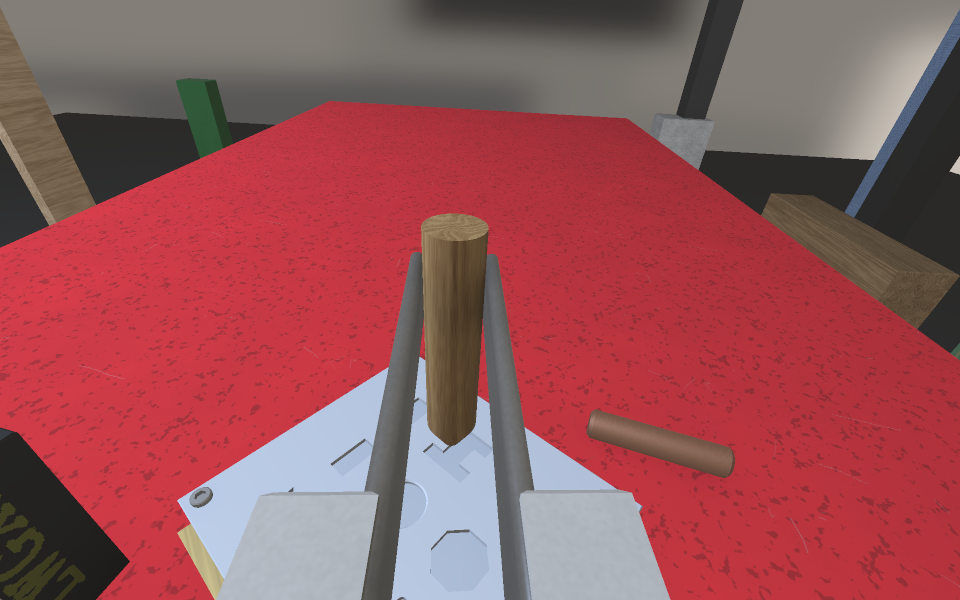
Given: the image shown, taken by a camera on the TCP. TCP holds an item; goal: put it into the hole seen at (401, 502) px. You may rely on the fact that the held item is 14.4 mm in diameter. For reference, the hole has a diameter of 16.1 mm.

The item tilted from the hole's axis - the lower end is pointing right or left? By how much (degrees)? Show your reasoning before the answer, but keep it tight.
Lower end at (451, 438)
50 mm back along its center line: (453, 304)
If it were straight, that would be at (453, 304)
The difference has a component of 0.0 px right
At about 4.15 px/mm, that's 0.0 / 4.15 = 0.0 mm
Its top leans asin(0.0 / 50) = 0° that way
=> 0 degrees
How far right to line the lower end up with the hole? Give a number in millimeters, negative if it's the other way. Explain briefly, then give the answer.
Lower end at (451, 438), hole at (401, 502)
Gap along the axis ≈ 26.0 mm
Pushed straight in, it lands at (450, 487)
Its miss has a component of 49.4 px right
Scale that way ≈ 3.01 px/mm
Offset = 49.4 / 3.01 = 16.4 mm
=> -16.4
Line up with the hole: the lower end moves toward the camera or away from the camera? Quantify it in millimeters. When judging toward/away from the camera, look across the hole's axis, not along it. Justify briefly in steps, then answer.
Lower end at (451, 438), hole at (401, 502)
Gap along the axis ≈ 26.0 mm
Pushed straight in, it lands at (450, 487)
Its miss has a component of 9.8 px away from the camera
Scale that way ≈ 2.79 px/mm
Offset = 9.8 / 2.79 = 3.5 mm
=> 3.5 mm toward
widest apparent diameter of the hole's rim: 51 px
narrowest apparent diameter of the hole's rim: 44 px
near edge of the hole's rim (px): (401, 526)
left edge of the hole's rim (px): (376, 505)
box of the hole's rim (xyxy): [376, 480, 426, 527]
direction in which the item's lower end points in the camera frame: [-0.05, 0.83, 0.56]
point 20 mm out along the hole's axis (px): (398, 465)
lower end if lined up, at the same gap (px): (396, 453)
